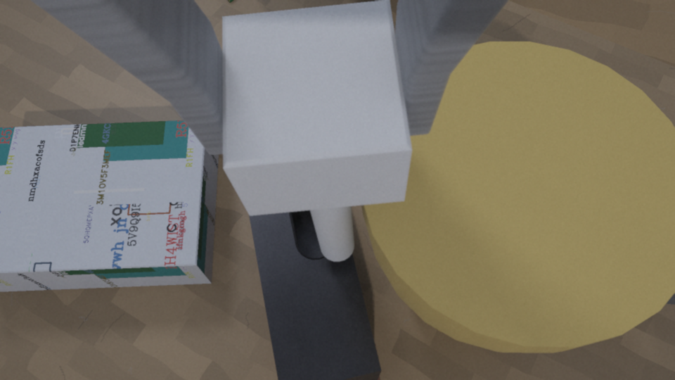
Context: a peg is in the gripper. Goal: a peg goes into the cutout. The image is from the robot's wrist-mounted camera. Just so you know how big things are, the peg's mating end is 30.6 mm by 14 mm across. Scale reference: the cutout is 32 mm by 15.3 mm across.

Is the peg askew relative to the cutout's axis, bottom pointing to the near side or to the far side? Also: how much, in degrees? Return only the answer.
far side, 1°
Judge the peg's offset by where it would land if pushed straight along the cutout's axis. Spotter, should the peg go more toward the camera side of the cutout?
No
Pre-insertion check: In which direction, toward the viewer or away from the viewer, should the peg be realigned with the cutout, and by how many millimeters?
Away from the viewer, 6.1 mm
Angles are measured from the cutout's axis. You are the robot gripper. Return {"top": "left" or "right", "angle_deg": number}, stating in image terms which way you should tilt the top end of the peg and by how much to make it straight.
{"top": "right", "angle_deg": 2}
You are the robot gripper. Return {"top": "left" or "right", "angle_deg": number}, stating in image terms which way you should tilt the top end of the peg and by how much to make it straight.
{"top": "right", "angle_deg": 2}
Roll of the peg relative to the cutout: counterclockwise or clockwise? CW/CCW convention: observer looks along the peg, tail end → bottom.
clockwise
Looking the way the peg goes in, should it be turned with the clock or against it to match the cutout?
Against it
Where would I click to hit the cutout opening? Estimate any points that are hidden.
[311, 222]
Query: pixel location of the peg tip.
[335, 225]
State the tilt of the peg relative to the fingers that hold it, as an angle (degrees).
0°
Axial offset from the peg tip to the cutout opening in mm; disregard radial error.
9.2 mm
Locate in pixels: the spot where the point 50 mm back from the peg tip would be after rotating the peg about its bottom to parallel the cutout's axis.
[332, 172]
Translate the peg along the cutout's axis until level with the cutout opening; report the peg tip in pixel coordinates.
[336, 233]
